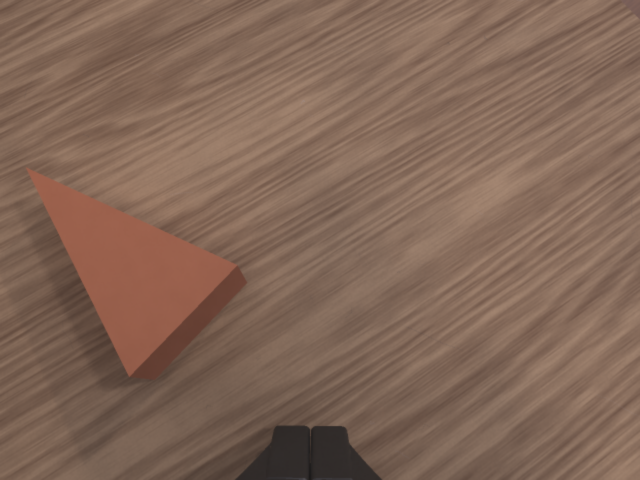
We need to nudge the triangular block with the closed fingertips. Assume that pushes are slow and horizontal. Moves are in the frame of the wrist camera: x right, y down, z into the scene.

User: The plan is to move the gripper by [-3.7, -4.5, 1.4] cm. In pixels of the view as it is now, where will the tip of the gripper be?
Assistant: [195, 297]

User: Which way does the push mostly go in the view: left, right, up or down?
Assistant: up

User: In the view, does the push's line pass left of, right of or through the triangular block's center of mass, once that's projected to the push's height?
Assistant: Right of it

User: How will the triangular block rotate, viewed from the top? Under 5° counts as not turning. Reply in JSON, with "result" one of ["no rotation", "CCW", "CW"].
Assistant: {"result": "CCW"}

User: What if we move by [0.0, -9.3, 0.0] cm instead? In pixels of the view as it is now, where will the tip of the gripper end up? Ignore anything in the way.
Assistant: [310, 137]
